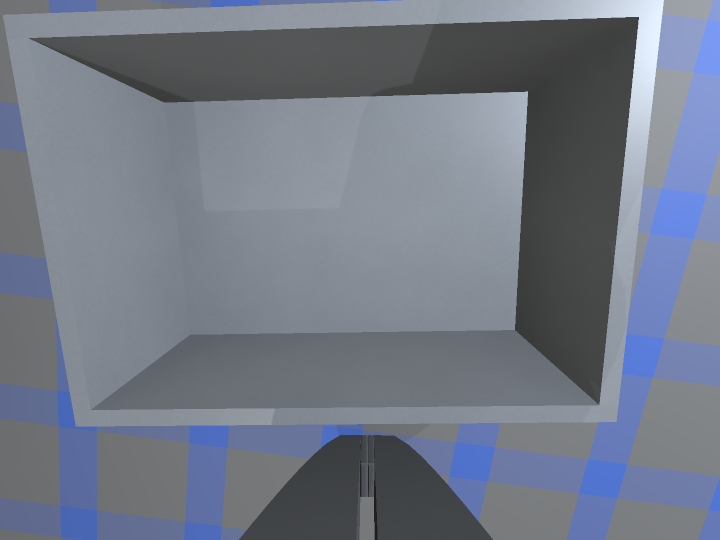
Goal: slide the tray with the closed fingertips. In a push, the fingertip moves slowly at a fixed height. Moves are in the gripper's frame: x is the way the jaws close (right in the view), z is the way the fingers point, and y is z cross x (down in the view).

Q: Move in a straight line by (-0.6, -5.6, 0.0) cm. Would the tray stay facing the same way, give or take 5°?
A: Yes.

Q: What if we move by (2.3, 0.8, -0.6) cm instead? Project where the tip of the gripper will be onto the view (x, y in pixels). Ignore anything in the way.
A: (434, 483)

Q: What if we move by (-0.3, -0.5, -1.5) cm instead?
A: (356, 468)

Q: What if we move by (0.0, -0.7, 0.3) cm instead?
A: (367, 427)
